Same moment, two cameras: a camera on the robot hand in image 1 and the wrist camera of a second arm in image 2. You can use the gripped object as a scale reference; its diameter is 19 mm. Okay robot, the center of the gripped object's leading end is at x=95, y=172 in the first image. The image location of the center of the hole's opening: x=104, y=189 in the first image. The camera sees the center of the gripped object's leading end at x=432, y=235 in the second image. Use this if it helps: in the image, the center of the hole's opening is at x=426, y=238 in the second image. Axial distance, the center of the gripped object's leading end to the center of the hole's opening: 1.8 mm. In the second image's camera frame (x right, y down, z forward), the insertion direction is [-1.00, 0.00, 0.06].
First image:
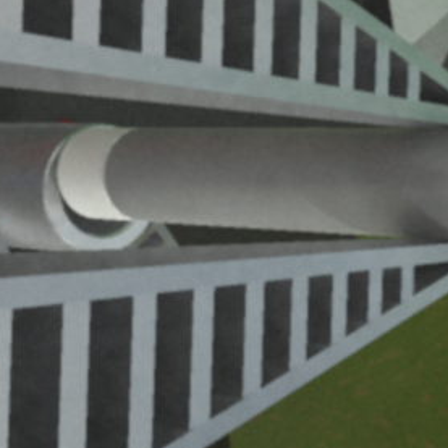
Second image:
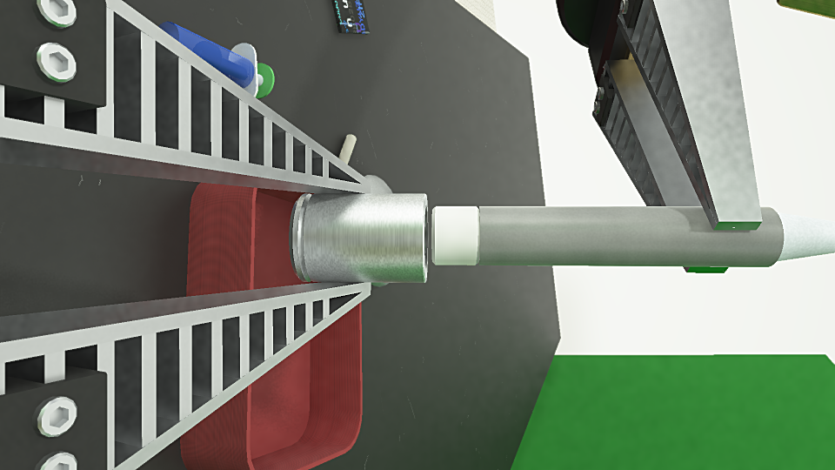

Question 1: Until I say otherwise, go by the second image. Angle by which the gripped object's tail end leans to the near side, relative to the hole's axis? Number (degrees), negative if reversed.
0
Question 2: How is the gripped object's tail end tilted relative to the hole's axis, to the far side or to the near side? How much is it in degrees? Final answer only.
0 deg
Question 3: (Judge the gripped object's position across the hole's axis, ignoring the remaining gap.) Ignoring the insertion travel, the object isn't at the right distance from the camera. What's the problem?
It's too far from the camera.
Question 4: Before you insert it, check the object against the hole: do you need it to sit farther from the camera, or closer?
Closer
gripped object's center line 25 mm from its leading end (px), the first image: x=180, y=175
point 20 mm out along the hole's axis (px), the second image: x=490, y=238
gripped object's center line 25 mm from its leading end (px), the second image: x=510, y=235
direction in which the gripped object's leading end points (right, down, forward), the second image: [-1.00, 0.00, 0.06]
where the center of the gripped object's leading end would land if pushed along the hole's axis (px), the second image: x=427, y=235
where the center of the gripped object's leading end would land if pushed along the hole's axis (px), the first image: x=90, y=172
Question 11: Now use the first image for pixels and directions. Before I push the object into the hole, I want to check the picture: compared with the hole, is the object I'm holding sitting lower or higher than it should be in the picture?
higher
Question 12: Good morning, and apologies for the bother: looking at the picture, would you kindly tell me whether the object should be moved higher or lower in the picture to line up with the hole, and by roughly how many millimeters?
Lower, by 3.4 mm
